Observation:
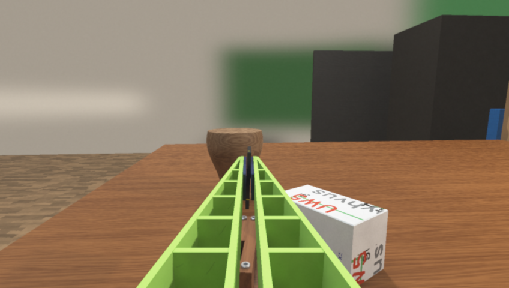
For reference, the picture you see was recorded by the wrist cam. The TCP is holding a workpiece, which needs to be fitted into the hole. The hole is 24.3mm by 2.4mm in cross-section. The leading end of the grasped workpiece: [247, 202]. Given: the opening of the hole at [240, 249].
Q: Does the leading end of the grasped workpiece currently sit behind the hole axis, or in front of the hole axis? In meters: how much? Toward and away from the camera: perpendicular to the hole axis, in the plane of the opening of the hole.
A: In front, 0.006 m
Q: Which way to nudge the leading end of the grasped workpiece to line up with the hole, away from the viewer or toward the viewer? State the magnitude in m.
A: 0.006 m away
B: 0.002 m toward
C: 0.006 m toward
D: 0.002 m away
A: A
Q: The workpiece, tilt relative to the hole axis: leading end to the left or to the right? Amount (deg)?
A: Left, 2°
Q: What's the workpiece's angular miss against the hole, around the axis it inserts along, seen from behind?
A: 5 degrees counterclockwise
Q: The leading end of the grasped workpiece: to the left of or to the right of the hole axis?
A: Right
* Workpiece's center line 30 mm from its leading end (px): [249, 152]
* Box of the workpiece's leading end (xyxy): [245, 195, 249, 209]
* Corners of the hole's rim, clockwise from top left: [241, 240], [244, 240], [240, 260], [236, 260]
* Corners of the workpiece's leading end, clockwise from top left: [245, 195], [249, 195], [249, 209], [245, 209]
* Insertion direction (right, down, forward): [0.00, 0.99, 0.15]
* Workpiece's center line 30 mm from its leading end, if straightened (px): [247, 152]
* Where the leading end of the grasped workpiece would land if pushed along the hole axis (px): [247, 255]
